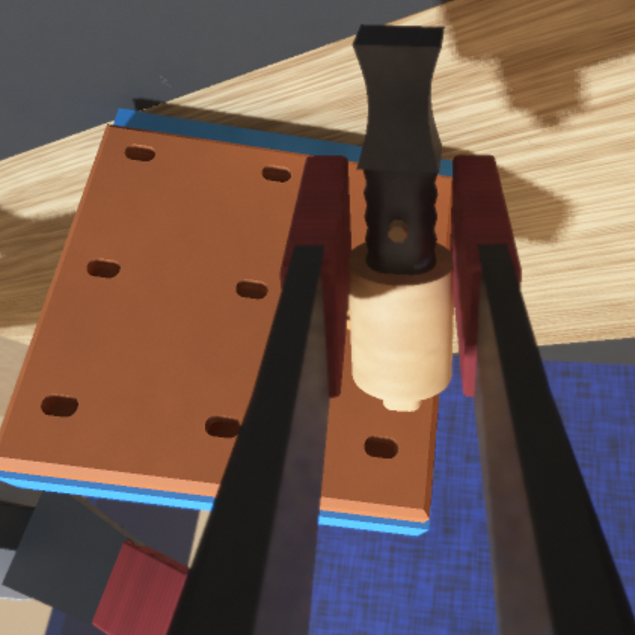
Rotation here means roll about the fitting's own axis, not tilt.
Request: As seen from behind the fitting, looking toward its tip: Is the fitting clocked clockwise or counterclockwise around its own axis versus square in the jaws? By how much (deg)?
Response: Clockwise, 6°

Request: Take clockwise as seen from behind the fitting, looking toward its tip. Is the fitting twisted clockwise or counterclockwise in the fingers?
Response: Clockwise
